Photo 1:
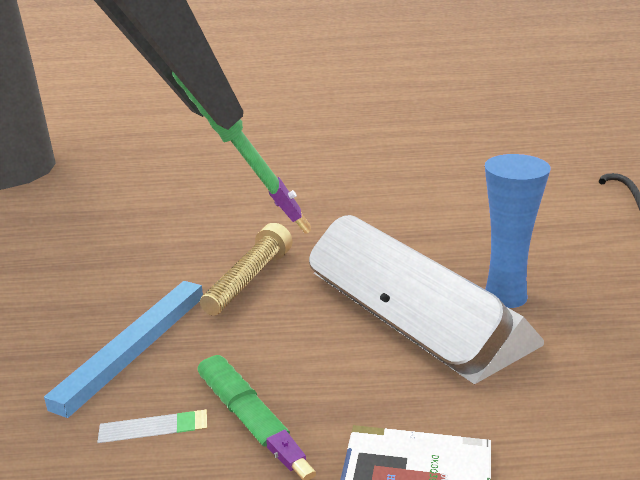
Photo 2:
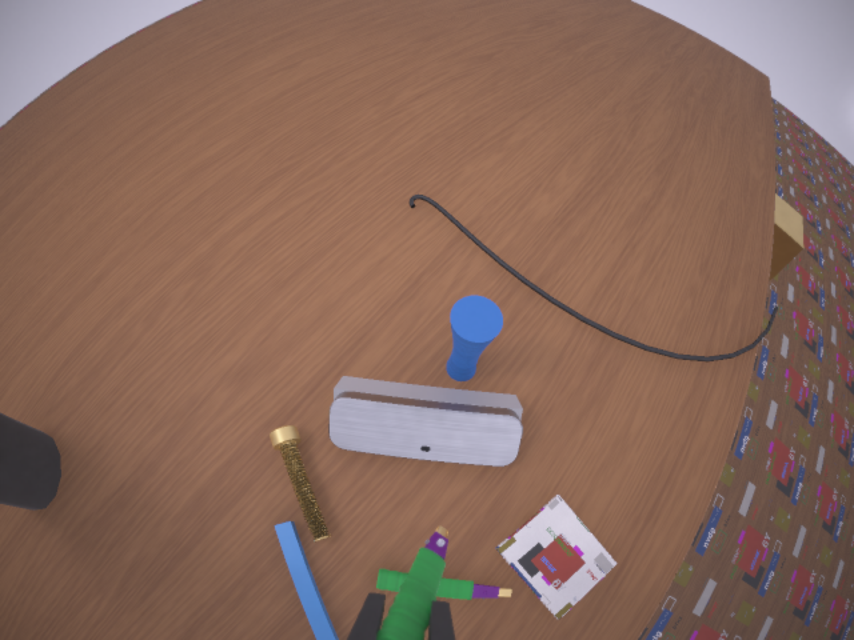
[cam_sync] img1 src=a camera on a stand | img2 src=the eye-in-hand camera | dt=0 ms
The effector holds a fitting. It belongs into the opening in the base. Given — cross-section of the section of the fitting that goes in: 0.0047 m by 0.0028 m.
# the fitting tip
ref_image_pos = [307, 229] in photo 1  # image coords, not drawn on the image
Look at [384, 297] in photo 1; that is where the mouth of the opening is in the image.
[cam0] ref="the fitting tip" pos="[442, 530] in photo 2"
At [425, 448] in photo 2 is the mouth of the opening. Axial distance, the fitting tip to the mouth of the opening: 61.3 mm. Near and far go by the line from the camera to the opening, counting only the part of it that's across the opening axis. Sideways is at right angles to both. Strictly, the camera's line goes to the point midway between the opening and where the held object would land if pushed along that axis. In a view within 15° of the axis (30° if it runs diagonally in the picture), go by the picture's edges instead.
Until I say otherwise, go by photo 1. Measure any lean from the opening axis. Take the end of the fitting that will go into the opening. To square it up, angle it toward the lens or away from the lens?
Away from the lens
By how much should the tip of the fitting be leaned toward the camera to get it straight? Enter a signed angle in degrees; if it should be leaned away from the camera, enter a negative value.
-12°
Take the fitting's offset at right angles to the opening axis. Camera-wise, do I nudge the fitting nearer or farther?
farther
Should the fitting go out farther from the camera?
Yes
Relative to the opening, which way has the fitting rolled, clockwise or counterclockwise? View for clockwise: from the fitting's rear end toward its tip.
clockwise
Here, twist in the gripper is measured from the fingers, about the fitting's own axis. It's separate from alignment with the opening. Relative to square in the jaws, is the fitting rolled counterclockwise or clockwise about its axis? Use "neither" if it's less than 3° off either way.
clockwise
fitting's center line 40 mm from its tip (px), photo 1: [236, 136]
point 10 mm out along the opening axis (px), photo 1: [372, 286]
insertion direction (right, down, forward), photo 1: [0.54, 0.49, 0.69]
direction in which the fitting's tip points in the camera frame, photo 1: [0.52, 0.69, 0.51]
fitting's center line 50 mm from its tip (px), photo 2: [411, 611]
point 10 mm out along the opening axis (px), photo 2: [424, 458]
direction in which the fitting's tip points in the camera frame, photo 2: [0.19, 0.03, 0.98]
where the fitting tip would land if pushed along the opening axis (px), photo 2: [441, 452]
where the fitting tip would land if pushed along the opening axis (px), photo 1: [397, 309]
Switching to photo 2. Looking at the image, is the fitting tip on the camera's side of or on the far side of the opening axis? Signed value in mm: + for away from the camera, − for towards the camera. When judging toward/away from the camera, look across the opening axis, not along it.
2
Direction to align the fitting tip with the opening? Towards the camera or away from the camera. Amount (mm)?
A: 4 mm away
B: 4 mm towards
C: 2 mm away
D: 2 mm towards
D
